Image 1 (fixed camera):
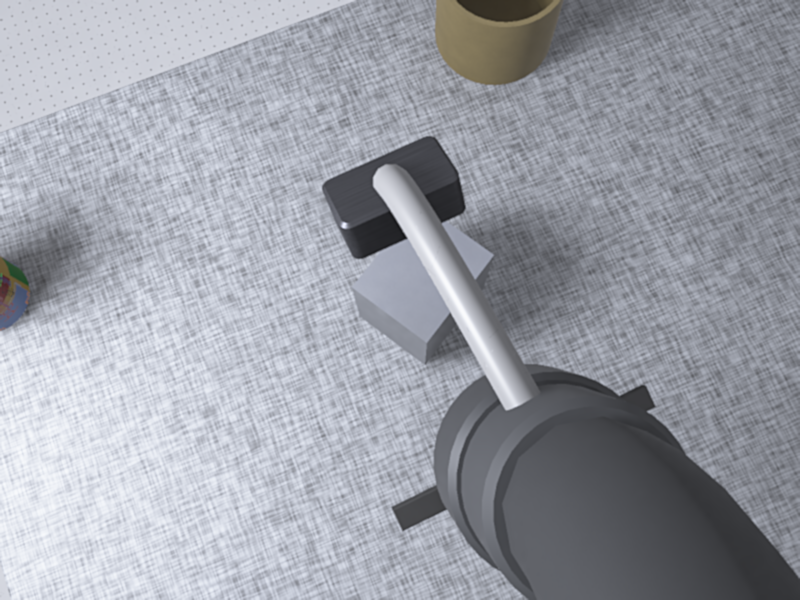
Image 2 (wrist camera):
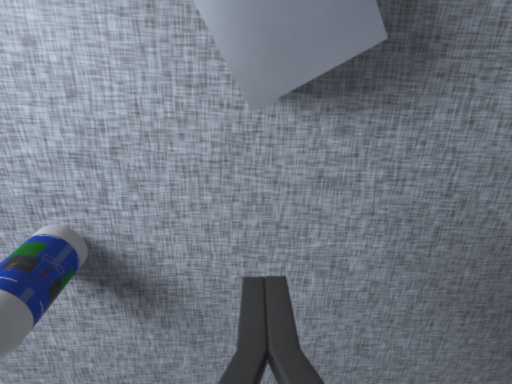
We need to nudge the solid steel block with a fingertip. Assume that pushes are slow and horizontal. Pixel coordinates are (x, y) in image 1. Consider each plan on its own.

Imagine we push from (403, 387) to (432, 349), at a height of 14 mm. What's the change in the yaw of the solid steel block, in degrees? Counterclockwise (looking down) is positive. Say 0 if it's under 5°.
15

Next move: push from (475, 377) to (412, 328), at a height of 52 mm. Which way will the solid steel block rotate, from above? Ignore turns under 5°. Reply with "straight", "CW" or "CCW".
CW

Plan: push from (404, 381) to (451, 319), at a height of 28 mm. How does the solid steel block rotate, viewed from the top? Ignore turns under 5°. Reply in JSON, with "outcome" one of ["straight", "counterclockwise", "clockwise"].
{"outcome": "counterclockwise"}

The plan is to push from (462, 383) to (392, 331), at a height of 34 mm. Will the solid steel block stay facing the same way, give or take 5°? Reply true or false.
false
